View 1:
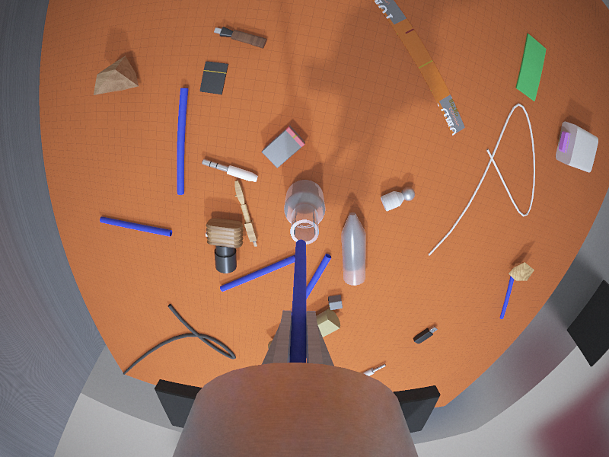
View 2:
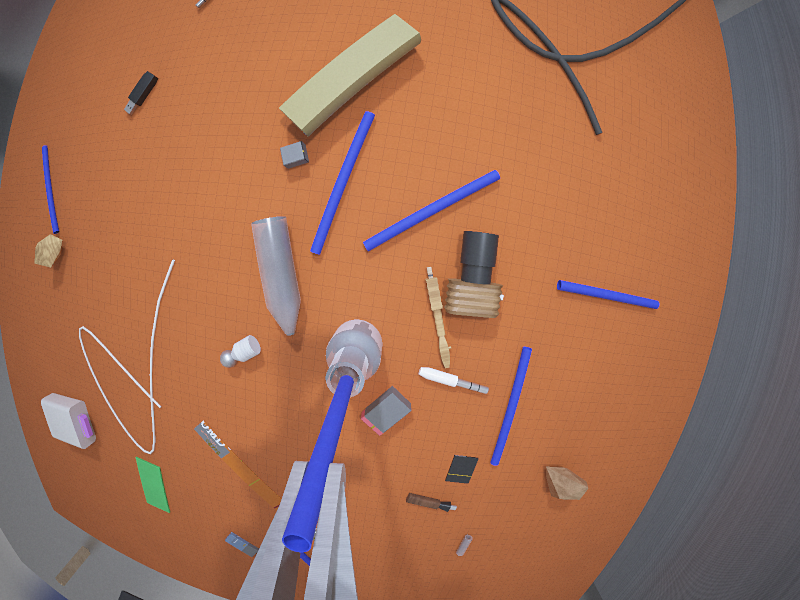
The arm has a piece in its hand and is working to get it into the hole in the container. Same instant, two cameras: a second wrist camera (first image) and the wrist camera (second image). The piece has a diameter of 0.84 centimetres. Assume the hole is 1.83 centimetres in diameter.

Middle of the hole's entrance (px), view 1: [304, 232]
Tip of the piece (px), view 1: [300, 243]
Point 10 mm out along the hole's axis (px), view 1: [304, 238]
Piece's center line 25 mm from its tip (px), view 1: [300, 262]
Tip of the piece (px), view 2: [346, 381]
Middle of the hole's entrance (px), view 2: [344, 380]
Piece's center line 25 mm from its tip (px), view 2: [340, 401]
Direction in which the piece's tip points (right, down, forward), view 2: [-0.02, -0.17, 0.98]
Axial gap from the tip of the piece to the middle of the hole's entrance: 11.7 mm
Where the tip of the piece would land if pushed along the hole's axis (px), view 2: [349, 374]
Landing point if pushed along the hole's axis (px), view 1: [301, 236]
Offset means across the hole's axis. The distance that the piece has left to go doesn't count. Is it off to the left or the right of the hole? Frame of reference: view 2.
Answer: right
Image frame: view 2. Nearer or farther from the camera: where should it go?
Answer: farther
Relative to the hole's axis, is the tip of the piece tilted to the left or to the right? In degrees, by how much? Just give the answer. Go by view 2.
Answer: 0.1 degrees left
